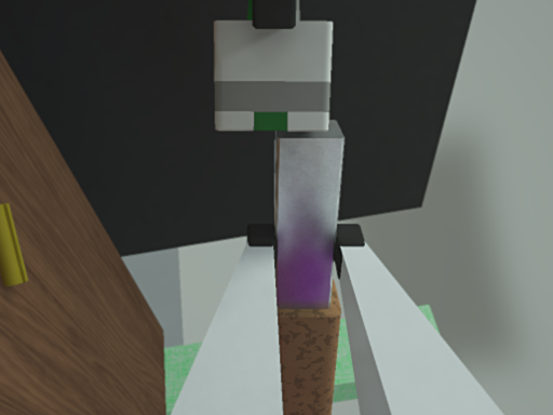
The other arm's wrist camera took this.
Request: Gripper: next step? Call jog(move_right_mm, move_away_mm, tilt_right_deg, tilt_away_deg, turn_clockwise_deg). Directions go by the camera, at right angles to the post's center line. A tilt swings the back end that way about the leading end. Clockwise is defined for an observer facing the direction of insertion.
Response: jog(9.4, 14.3, 0, -14, 0)
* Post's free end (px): (308, 128)
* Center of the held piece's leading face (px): (270, 129)
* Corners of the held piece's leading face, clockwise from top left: (214, 130), (221, 127), (316, 127), (329, 131)
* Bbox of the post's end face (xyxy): [275, 120, 344, 138]
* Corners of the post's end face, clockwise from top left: (275, 120), (335, 120), (344, 138), (277, 138)
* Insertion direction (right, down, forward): [0.00, 0.88, 0.48]
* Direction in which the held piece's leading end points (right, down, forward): [-0.01, 0.97, 0.25]
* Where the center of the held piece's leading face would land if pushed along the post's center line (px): (270, 144)
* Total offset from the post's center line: 17.1 mm
